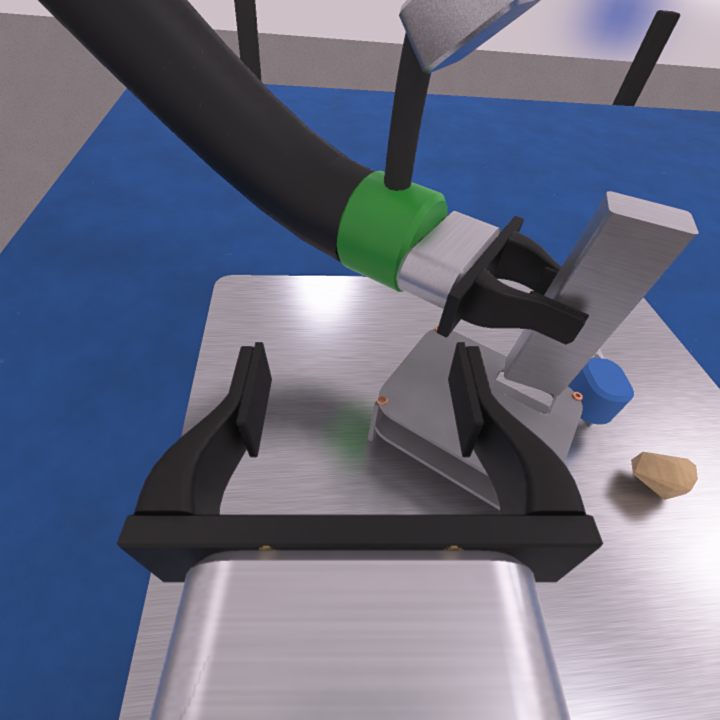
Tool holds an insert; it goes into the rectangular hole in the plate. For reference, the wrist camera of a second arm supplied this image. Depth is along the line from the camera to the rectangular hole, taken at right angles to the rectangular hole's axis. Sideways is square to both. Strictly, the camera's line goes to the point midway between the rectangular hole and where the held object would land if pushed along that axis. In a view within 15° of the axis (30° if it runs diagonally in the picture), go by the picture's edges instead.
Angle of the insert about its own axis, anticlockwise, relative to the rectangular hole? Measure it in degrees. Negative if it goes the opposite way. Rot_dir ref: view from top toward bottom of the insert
+16
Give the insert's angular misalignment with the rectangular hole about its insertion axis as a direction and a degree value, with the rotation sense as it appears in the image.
anticlockwise 16 deg
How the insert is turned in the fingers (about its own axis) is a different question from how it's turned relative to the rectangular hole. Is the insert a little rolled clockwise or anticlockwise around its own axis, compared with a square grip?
anticlockwise
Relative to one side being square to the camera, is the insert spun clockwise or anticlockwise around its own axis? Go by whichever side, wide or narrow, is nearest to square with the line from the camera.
anticlockwise
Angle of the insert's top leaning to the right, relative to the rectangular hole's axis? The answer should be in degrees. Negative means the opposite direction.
+3
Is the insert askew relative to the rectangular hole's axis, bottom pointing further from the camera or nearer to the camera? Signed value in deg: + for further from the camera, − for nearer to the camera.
+1
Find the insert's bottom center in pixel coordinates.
[532, 375]
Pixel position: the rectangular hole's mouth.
[524, 390]
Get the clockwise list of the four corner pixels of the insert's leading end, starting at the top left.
[506, 356], [560, 373], [560, 396], [503, 378]
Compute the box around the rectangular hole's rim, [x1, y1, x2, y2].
[491, 367, 556, 414]
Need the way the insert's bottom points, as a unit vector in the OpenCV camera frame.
[-0.11, 0.63, 0.77]
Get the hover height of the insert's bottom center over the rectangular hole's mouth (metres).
0.0127
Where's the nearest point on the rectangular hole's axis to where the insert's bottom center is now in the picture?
[532, 376]
